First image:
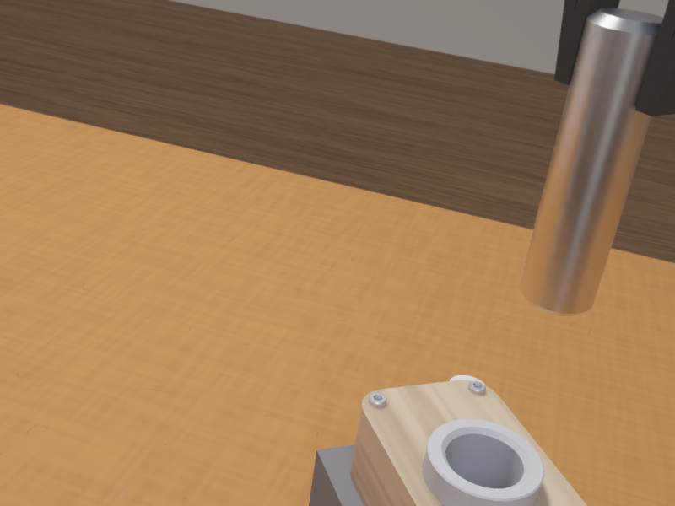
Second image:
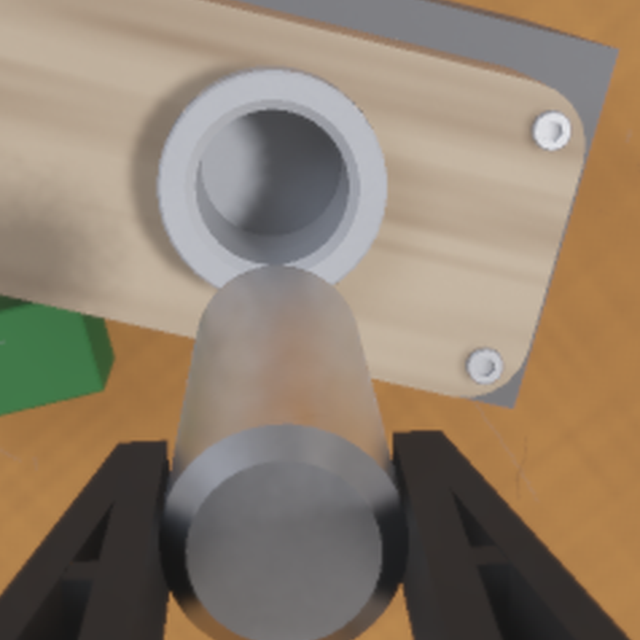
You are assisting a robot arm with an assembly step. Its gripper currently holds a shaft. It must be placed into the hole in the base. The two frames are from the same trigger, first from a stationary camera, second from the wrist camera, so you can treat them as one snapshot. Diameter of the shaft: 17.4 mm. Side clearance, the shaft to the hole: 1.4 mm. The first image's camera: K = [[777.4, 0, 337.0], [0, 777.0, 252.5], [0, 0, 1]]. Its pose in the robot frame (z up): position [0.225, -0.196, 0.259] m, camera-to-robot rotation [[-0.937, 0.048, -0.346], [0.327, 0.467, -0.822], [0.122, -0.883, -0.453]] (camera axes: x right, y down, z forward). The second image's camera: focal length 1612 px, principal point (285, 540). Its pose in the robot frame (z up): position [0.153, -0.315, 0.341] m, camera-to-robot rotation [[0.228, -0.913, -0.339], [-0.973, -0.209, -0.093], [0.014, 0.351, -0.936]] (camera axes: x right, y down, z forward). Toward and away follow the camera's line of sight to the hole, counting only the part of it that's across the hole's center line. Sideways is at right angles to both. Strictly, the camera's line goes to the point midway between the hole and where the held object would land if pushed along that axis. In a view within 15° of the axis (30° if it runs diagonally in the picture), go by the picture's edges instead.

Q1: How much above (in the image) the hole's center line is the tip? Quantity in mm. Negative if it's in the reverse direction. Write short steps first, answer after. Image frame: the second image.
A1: Tip at (277, 343), hole at (272, 190)
Gap along the axis ≈ 44.3 mm
Pushed straight in, it lands at (274, 264)
Its miss has a component of 74.2 px toward the bottom of the picture
Scale that way ≈ 7.63 px/mm
Offset = 74.2 / 7.63 = 9.7 mm
Answer: -9.7

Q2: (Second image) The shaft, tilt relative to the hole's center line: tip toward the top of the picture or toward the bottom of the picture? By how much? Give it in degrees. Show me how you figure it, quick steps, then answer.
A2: Tip at (277, 343)
50 mm back along its center line: (281, 482)
If it were straight, that would be at (283, 494)
The difference has a component of 11.5 px toward the top of the picture
At about 12.16 px/mm, that's 11.5 / 12.16 = 0.9 mm
Its rear end leans asin(0.9 / 50) = 1° that way, so its tip points toward the bottom of the picture
Answer: 1 degree down
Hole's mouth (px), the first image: (485, 456)
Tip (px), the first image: (554, 300)
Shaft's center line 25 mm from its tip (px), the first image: (581, 205)
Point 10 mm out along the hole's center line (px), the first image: (494, 425)
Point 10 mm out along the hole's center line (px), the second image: (272, 201)
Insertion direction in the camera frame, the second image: [-0.01, -0.35, 0.94]
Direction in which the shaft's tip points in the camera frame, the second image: [-0.01, -0.33, 0.94]
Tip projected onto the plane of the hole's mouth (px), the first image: (512, 444)
